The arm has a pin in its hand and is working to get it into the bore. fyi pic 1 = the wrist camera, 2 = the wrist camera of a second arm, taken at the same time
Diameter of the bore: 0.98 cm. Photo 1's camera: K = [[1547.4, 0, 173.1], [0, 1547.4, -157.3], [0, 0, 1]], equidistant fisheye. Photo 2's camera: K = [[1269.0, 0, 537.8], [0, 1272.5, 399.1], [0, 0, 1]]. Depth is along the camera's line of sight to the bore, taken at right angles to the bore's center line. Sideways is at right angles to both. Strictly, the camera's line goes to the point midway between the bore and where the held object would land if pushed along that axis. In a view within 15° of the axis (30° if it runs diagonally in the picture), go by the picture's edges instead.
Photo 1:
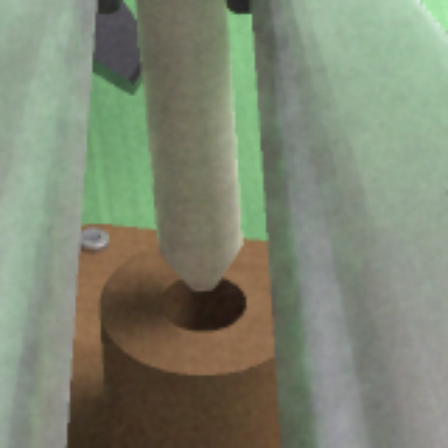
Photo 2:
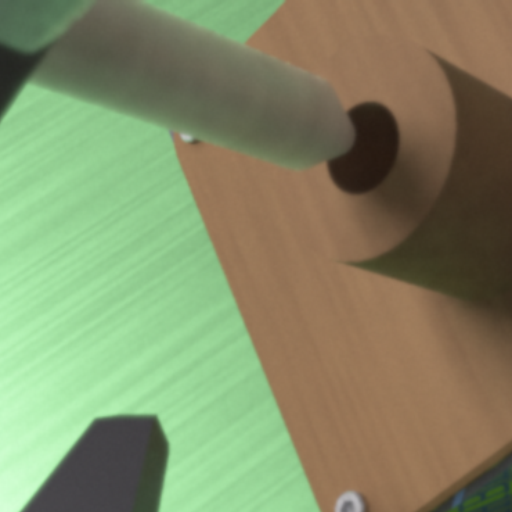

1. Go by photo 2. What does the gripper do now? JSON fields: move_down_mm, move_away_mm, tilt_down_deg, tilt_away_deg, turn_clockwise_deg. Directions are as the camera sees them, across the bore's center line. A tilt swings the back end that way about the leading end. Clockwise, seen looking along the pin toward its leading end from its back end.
{"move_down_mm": 0.2, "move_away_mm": 0.1, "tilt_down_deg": -2, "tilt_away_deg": 2, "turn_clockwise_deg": 0}
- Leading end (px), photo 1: [203, 281]
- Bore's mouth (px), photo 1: [203, 303]
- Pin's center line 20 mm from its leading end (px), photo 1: [191, 136]
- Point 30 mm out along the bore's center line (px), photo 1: [201, 84]
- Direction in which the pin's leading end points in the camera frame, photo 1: [0.07, 0.91, 0.41]
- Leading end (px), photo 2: [341, 137]
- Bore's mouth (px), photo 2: [362, 148]
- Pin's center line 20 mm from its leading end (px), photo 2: [190, 80]
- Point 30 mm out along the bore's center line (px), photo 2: [124, 45]
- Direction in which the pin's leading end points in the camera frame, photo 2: [0.52, 0.07, 0.85]
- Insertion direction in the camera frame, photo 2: [0.54, 0.11, 0.84]
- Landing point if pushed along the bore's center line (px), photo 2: [363, 146]
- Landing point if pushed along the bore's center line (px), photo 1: [203, 304]
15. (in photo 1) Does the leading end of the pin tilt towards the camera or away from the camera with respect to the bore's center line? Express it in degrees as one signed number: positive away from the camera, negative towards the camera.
-1
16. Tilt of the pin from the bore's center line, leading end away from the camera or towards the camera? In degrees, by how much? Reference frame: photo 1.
1° towards
